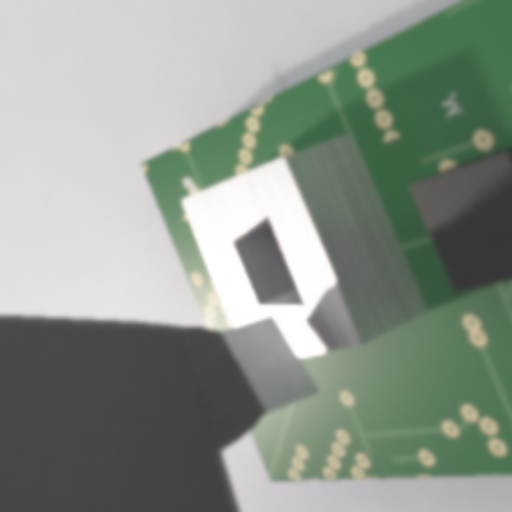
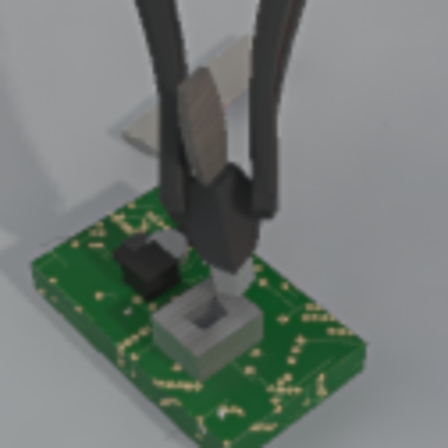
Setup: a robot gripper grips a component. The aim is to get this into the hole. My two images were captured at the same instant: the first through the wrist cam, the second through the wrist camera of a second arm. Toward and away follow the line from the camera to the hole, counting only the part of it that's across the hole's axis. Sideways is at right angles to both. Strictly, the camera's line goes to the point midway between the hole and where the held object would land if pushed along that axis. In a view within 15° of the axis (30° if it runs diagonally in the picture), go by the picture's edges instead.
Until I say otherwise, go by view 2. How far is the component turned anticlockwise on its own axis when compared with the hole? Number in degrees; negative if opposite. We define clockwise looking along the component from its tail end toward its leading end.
16
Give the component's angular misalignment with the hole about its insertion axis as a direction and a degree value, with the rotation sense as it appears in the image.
anticlockwise 16 deg
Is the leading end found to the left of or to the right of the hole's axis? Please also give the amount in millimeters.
5 mm right
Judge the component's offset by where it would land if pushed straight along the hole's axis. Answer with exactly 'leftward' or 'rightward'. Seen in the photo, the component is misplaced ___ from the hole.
rightward
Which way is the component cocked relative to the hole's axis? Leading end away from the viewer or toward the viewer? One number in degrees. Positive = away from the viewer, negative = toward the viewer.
-1
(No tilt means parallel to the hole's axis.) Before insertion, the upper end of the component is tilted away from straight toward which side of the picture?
Left
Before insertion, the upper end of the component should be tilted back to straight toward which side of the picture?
Right
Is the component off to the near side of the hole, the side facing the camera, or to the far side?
far
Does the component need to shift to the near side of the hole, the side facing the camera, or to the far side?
near
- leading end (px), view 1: [278, 363]
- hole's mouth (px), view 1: [265, 267]
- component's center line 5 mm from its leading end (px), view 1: [234, 379]
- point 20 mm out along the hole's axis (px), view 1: [65, 354]
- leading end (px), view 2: [237, 283]
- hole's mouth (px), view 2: [207, 313]
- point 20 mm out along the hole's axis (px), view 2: [203, 234]
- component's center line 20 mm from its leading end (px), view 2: [219, 201]
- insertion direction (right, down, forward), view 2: [-0.03, 0.68, 0.74]
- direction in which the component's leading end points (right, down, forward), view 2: [0.11, 0.68, 0.72]
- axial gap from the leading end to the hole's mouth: 3 mm
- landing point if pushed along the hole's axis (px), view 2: [237, 292]
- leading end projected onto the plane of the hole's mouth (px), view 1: [301, 352]
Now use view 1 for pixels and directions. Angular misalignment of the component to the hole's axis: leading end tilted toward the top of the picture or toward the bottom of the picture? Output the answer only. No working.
down
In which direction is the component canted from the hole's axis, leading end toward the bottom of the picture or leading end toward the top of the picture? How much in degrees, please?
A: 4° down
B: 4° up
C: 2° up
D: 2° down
A
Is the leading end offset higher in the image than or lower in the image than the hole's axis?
lower
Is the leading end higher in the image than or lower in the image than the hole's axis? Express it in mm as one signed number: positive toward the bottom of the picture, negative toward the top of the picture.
7
